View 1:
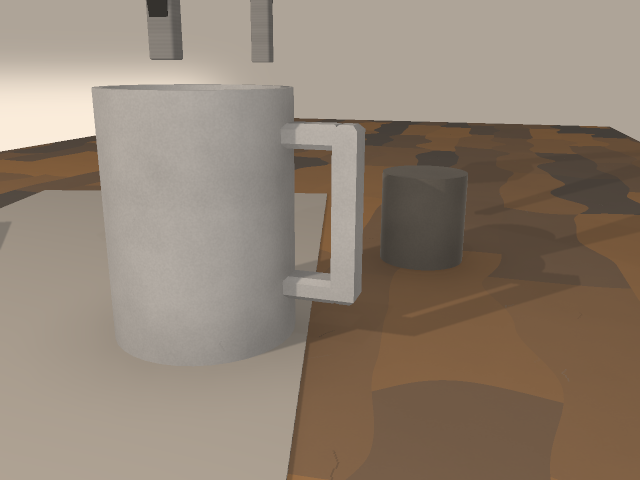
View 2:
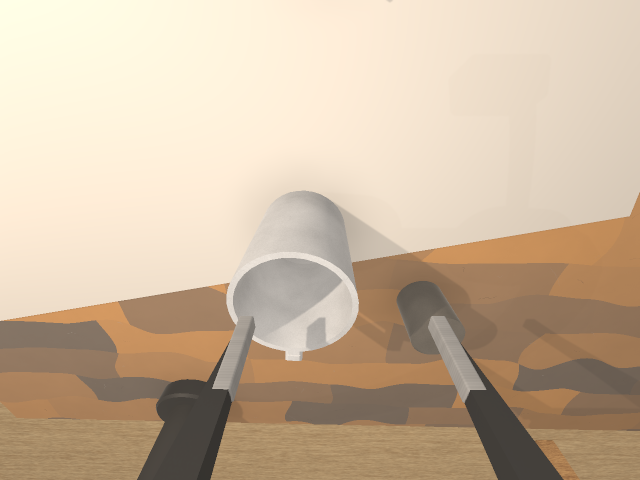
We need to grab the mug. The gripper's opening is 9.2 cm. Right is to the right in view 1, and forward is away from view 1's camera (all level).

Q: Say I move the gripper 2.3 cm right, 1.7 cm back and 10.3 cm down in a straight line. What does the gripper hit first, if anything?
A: The mug
